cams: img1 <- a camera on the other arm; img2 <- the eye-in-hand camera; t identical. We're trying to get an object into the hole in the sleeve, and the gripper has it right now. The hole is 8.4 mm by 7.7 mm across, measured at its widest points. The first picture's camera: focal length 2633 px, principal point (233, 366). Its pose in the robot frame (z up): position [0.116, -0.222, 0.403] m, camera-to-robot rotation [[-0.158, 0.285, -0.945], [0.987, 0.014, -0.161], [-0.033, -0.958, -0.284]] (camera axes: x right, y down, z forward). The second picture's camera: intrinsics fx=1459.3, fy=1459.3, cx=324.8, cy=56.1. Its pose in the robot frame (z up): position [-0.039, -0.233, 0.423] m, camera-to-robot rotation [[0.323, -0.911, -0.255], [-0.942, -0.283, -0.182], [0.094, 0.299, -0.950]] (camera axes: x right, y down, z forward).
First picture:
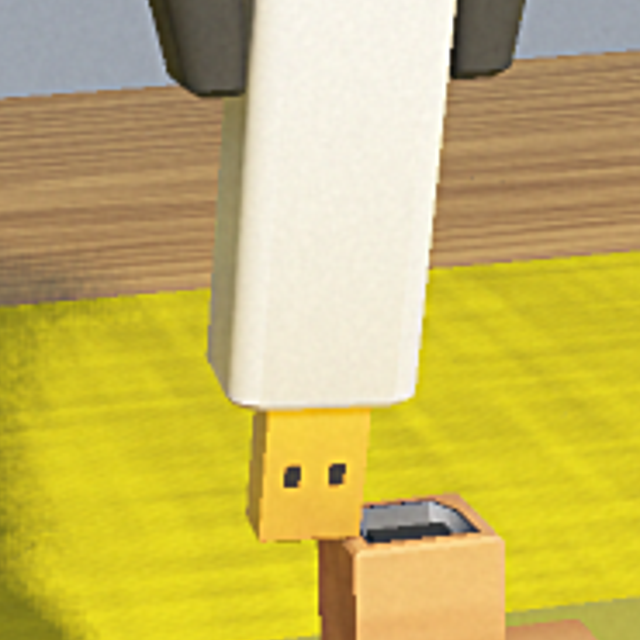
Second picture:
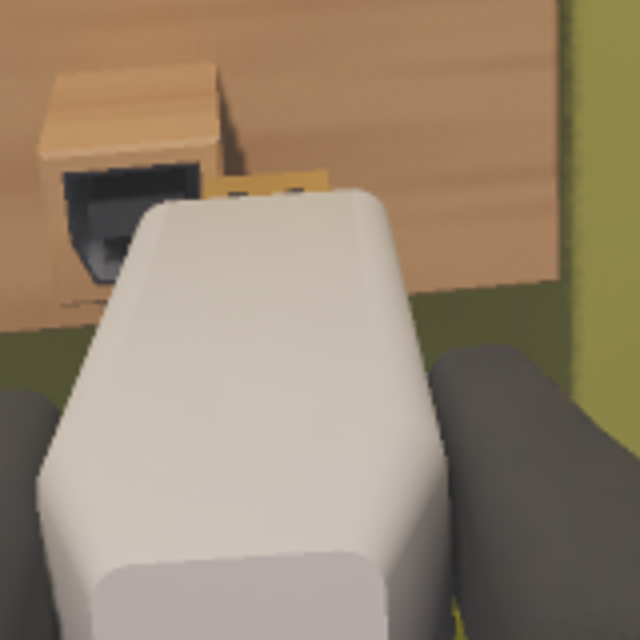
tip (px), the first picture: (297, 519)
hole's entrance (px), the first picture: (408, 520)
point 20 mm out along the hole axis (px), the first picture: (404, 275)
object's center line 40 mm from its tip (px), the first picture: (339, 27)
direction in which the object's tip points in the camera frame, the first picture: [-0.07, 0.91, 0.41]
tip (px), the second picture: (271, 226)
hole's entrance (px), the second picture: (137, 225)
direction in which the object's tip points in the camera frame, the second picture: [-0.02, -0.16, 0.99]
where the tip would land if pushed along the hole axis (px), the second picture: (270, 220)
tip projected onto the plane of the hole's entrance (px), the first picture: (297, 530)

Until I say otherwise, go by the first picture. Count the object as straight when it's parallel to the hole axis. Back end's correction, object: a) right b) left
b

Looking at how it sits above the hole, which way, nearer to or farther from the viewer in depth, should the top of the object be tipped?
Away from the viewer

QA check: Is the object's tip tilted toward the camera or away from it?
The tip is tilted 7° away from the camera.

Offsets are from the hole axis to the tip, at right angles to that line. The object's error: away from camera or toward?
Toward the camera.

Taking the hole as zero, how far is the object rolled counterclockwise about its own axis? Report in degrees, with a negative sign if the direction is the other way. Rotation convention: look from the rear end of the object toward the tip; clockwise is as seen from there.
0

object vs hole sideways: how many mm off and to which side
8.7 mm, left

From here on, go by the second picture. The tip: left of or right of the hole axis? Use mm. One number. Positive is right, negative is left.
8.9

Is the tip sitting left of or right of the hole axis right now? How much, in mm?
right, 8.9 mm
